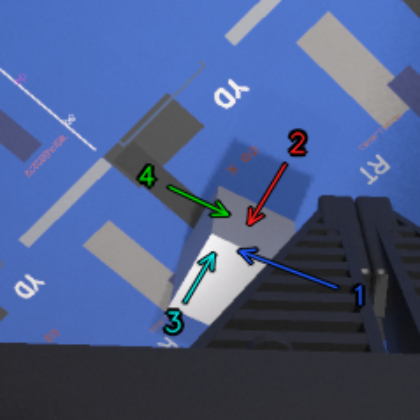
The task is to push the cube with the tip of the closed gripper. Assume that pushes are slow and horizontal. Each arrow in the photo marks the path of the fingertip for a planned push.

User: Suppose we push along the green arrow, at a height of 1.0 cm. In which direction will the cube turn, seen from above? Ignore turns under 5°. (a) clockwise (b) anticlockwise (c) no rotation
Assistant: a
